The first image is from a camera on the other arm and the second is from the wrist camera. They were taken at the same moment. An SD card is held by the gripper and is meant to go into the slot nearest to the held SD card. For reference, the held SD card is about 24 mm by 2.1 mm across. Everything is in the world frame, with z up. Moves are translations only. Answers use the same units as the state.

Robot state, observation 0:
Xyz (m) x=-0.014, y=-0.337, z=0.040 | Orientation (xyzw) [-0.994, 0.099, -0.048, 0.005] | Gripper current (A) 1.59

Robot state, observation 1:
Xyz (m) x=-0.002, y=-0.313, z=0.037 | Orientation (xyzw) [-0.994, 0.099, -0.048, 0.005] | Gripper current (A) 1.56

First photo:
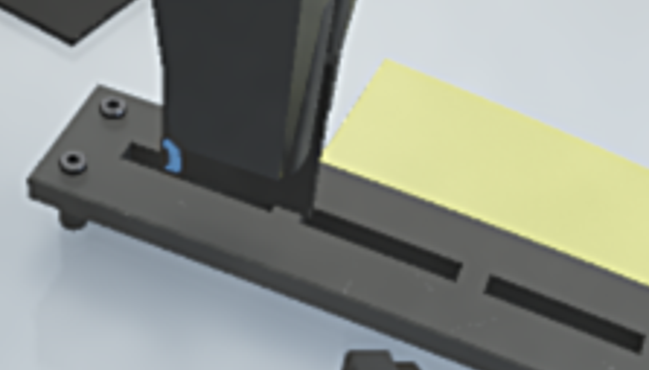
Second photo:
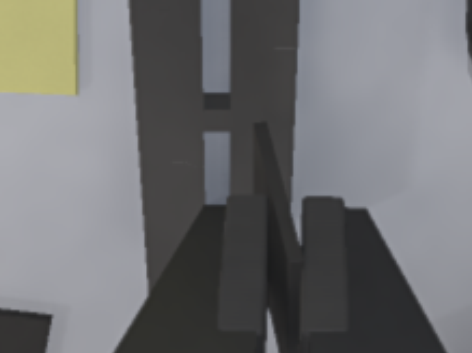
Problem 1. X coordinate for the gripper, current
-0.002 m
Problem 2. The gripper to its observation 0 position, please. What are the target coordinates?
x=-0.014, y=-0.337, z=0.040
